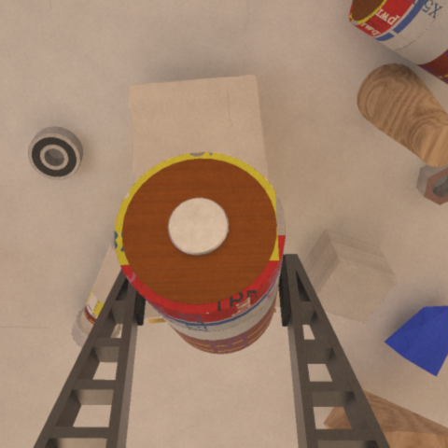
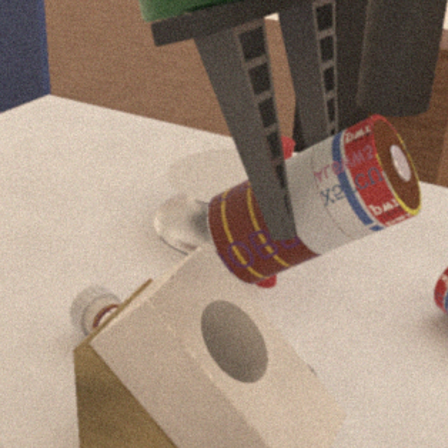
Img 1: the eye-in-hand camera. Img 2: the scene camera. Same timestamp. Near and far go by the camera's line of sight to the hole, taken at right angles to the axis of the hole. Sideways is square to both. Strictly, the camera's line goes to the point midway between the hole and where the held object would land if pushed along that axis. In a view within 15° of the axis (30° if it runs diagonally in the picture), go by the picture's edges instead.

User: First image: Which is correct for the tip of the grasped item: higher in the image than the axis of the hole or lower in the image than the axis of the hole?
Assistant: Lower

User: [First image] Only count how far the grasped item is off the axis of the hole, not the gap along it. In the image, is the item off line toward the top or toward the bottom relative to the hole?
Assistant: Toward the bottom

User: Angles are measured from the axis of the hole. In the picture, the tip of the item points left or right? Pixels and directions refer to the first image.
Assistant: right

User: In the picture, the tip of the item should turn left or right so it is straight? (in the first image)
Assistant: left

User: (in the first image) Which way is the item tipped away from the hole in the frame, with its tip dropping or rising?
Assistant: dropping

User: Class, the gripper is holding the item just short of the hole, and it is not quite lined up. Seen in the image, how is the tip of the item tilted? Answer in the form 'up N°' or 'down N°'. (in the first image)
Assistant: down 10°
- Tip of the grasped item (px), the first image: (220, 298)
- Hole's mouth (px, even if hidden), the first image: (208, 218)
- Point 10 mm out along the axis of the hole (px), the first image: (208, 213)
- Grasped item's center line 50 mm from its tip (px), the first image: (204, 245)
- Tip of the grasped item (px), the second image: (234, 239)
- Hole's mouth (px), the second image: (235, 341)
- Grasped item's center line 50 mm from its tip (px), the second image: (365, 179)
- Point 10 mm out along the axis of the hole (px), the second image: (254, 329)
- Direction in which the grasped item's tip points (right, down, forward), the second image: [-0.77, 0.30, 0.56]
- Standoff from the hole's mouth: 2.87 cm
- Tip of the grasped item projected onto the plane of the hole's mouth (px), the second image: (181, 278)
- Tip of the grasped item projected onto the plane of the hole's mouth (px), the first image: (219, 302)

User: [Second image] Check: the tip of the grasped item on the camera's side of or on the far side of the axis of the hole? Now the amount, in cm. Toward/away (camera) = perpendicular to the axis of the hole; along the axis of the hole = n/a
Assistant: Camera's side, 0.62 cm

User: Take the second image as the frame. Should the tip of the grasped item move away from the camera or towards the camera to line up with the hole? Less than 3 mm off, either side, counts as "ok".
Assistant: Away
